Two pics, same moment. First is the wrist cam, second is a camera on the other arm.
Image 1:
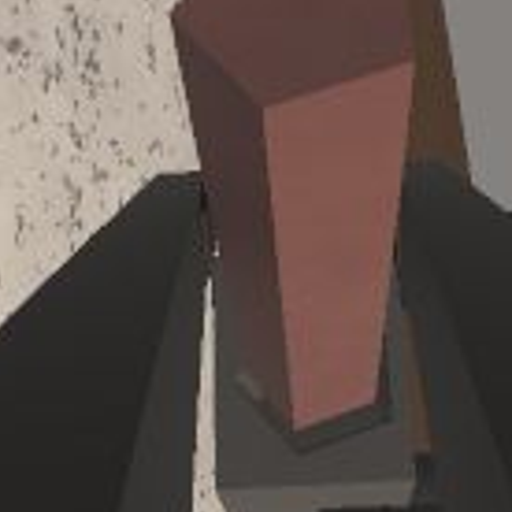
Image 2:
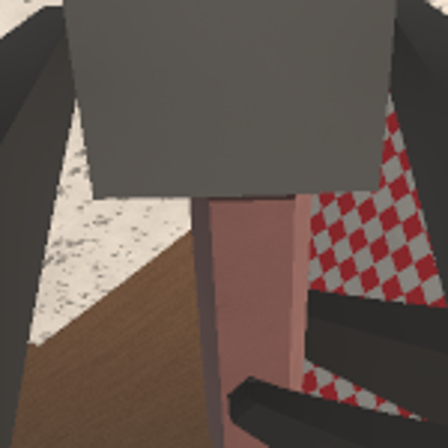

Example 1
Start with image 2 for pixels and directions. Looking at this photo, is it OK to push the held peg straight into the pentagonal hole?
Yes. It's lined up and straight, so slide it straight in.
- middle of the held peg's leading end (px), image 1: (314, 364)
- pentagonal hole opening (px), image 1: (319, 376)
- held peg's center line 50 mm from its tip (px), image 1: (310, 266)
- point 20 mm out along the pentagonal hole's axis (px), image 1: (318, 345)
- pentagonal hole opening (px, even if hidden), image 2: (249, 136)
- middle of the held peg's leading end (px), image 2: (250, 163)
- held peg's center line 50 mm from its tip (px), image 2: (252, 307)
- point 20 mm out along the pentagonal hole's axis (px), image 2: (250, 204)
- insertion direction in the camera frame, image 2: [-0.02, -0.86, -0.51]
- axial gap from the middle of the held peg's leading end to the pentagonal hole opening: 9 mm
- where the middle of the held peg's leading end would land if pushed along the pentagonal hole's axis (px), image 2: (249, 133)
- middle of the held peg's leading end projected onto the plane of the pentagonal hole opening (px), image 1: (314, 378)
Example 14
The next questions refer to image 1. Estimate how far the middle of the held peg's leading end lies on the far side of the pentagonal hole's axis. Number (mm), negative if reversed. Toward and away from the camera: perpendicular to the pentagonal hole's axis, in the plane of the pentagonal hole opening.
0
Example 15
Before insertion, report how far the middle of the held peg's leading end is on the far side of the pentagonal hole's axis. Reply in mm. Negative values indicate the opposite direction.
0
